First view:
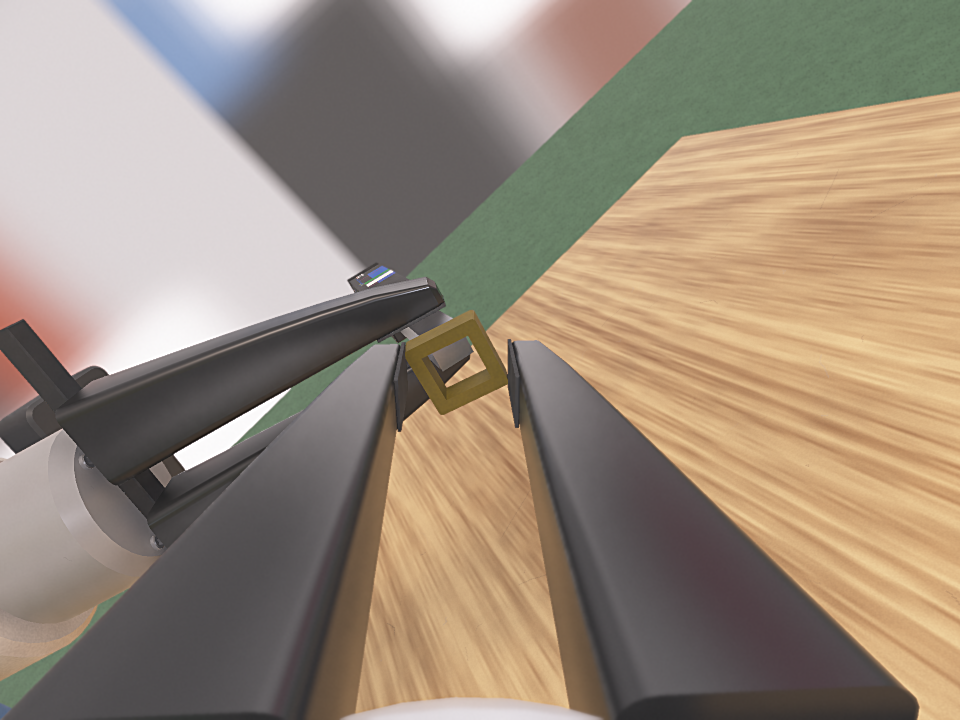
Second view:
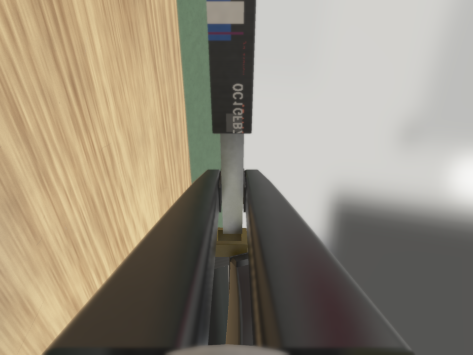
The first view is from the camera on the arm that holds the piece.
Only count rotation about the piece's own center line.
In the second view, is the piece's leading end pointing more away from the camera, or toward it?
Toward
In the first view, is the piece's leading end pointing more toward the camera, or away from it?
Away
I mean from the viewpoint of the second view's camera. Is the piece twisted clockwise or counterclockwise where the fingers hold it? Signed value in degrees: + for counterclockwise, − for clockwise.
-26
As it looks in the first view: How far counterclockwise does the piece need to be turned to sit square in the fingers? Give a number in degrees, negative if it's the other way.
-26
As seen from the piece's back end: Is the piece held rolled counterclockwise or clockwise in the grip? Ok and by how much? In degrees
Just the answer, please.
26 degrees counterclockwise
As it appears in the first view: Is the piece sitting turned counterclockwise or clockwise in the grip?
Counterclockwise
